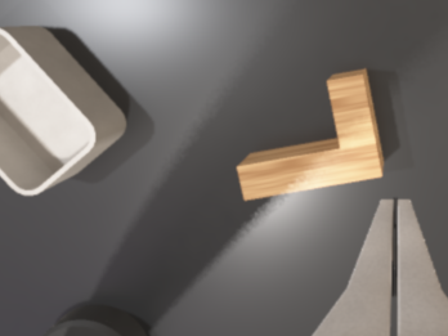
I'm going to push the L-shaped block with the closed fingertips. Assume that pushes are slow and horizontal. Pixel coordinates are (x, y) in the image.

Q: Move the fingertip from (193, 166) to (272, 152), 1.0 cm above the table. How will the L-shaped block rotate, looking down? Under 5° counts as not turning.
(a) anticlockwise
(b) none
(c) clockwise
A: b
